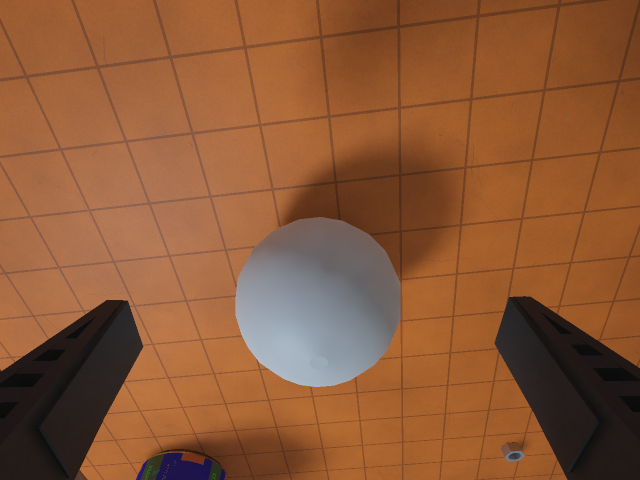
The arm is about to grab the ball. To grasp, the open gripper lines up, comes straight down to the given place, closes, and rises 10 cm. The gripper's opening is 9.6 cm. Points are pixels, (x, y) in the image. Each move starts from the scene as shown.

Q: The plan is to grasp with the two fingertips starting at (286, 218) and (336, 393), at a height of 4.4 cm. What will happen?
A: It's held firmly, and lifts cleanly.

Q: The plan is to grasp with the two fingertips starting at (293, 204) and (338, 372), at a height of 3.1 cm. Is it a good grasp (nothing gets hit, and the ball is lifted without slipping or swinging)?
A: Yes.

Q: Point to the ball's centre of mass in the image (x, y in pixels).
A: (318, 298)
